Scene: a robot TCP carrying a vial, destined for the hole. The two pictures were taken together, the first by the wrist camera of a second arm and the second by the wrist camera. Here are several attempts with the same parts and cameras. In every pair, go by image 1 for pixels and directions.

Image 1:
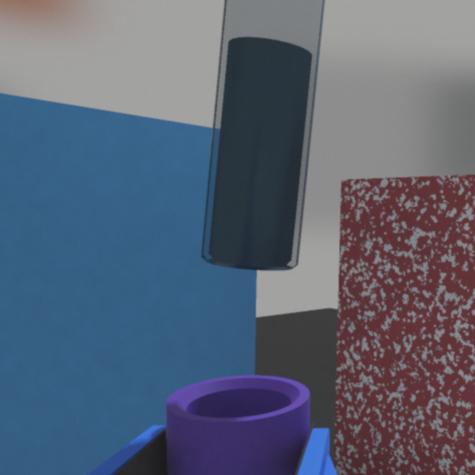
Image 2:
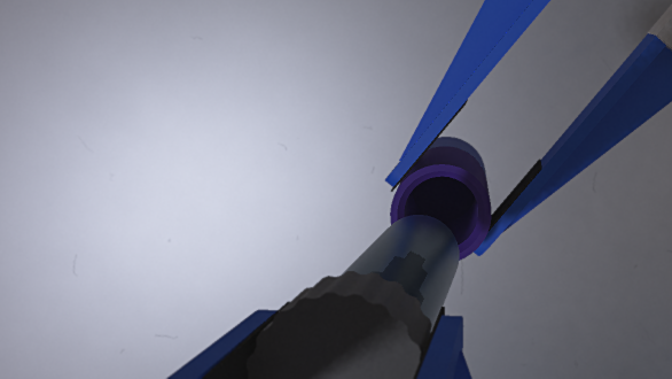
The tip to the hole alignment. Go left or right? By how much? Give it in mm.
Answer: left, 2.5 mm
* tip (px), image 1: [249, 264]
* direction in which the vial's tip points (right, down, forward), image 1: [-0.11, 0.99, 0.06]
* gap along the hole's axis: 29.2 mm

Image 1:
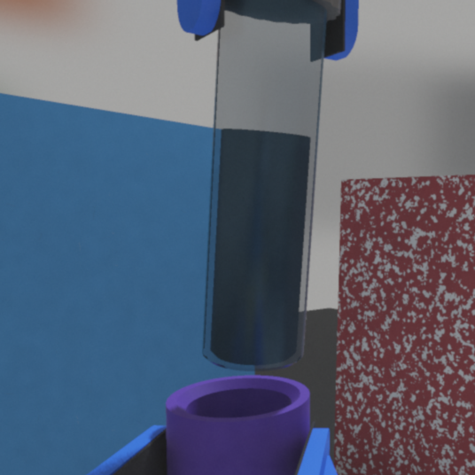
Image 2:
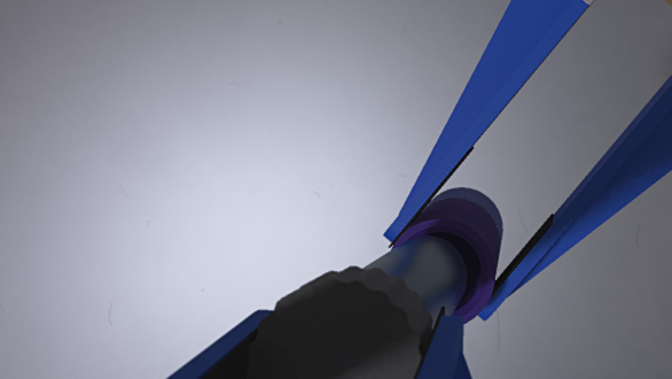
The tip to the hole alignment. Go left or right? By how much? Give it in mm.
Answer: left, 3.1 mm
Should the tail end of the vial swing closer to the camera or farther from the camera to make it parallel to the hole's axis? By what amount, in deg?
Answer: farther, 4 degrees
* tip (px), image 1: [253, 356]
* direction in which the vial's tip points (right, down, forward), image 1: [-0.08, 0.99, 0.11]
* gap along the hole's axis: 9.0 mm

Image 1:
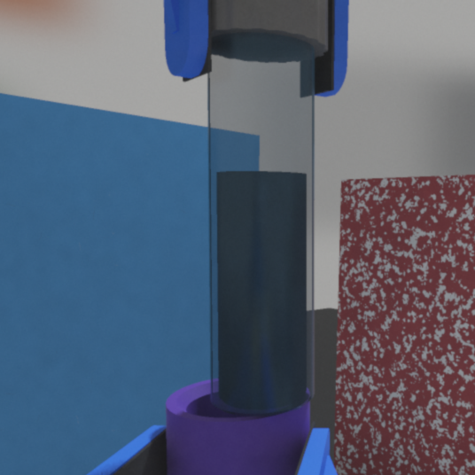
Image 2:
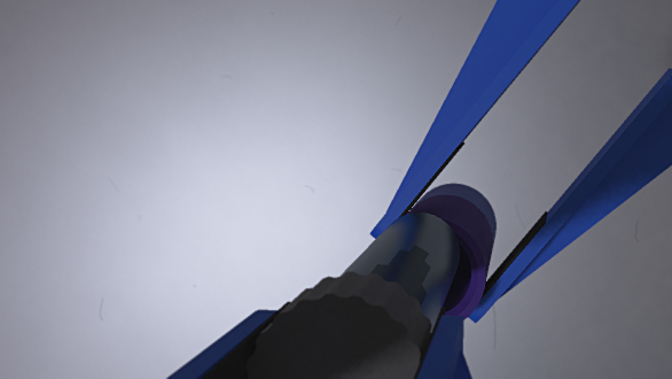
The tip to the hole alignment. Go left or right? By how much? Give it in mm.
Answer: left, 5.1 mm
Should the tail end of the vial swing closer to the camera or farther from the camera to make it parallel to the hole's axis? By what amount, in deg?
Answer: 0 degrees
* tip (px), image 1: [263, 399]
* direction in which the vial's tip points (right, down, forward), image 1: [-0.01, 1.00, 0.06]
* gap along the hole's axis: 0.2 mm
